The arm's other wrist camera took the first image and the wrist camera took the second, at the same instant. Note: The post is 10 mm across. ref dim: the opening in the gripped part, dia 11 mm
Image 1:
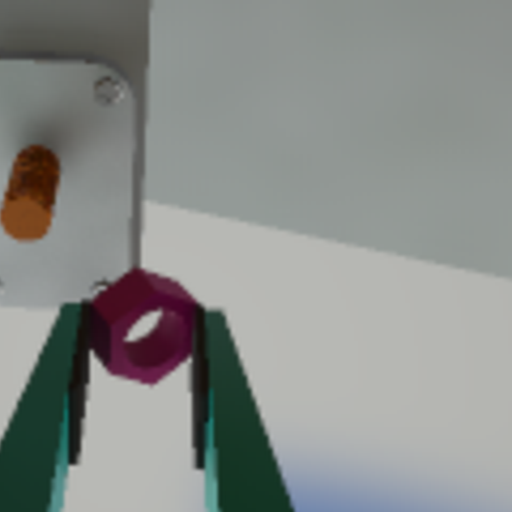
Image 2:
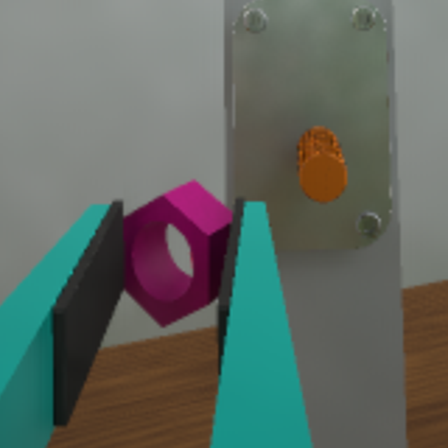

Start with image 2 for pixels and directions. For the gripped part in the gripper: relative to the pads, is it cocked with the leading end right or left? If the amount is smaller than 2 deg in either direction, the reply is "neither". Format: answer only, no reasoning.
right
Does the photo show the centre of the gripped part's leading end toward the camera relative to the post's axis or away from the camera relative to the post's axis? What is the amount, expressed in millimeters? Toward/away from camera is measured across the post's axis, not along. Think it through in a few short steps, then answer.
Image 2: leading end at (195, 240), post at (323, 177)
Image 1: leading end at (132, 313), post at (25, 220)
Let g be the gap along the axis, d the offset away from image 2's camera, and s the offset to the right in image 2
s ≈ -21.2 mm
In image 2 it looks 5.8 mm out along the axis: 0.27 g + 0.93 d + 0.24 s = 5.8
In image 1 it looks 10.7 mm out along the axis: 0.48 g - 0.87 d + 0.1 s = 10.7
Solving: g = 31.4 mm, d = 2.6 mm
Final answer: away, 2.6 mm
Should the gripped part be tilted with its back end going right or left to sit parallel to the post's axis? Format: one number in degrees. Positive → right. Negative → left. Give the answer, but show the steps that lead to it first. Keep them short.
Leading end at (195, 240)
10 mm back along its center line: (155, 264)
If it were straight, that would be at (186, 267)
The difference has a component of 31.8 px left
At about 7.01 px/mm, that's 31.8 / 7.01 = 4.5 mm
Its back end leans asin(4.5 / 10) = 27° that way, so its leading end points right
Final answer: 27
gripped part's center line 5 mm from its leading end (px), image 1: (145, 328)
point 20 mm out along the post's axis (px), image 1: (12, 273)
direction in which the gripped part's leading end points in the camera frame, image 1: [-0.44, -0.54, 0.72]
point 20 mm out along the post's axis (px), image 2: (328, 211)
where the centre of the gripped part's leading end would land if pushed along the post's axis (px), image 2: (215, 180)
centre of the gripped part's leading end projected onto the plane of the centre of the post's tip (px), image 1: (137, 224)
